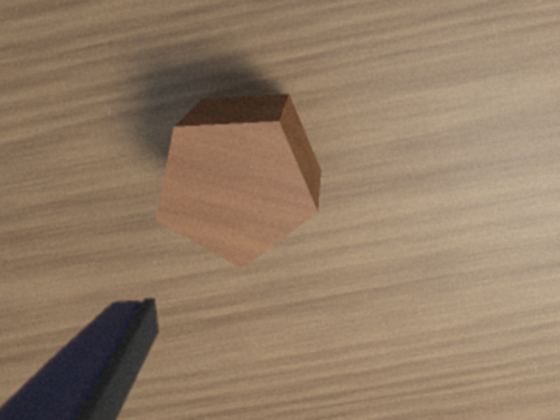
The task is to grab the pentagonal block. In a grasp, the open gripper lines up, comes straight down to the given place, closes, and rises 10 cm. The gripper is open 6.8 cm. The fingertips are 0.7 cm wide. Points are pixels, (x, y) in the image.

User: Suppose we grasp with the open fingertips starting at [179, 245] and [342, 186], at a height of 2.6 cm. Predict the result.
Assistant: It's held firmly, and lifts cleanly.
